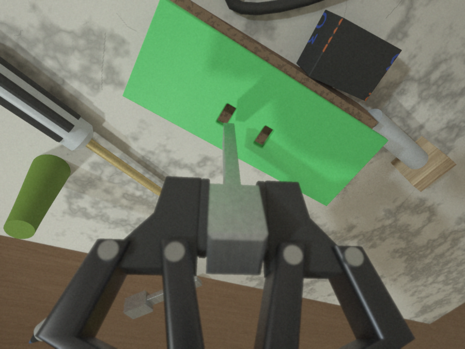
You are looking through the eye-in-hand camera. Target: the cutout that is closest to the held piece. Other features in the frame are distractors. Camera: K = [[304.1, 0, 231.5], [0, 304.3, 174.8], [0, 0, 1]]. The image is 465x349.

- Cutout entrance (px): (226, 115)
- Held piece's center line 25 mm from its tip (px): (230, 163)
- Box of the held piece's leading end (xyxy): [222, 122, 234, 144]
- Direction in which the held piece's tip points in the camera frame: [-0.04, -0.53, 0.85]
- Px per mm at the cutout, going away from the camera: 2.2
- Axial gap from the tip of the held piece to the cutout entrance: 11.9 mm
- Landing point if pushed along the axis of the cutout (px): (229, 122)
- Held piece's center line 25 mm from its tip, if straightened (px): (223, 162)
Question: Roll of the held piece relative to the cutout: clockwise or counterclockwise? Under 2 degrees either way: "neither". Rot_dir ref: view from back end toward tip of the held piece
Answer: Counterclockwise
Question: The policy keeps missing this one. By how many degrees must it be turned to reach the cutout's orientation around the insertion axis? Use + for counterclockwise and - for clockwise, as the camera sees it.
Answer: -26°
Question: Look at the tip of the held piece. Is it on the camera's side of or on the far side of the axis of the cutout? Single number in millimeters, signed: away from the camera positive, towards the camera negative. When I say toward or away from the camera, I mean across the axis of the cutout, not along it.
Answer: +3.0
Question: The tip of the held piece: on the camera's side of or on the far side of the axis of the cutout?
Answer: Far side
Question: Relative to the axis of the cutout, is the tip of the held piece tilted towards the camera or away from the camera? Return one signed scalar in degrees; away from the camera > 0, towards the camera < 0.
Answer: 0
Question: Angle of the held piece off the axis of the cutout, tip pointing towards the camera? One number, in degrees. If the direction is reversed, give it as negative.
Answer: 0
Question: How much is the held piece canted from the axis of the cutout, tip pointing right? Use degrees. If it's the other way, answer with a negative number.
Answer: -5
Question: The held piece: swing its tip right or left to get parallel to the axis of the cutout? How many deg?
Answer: 5 degrees right
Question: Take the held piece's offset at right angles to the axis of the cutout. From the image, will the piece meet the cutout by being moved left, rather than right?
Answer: Yes
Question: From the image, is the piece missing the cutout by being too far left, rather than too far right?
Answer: No
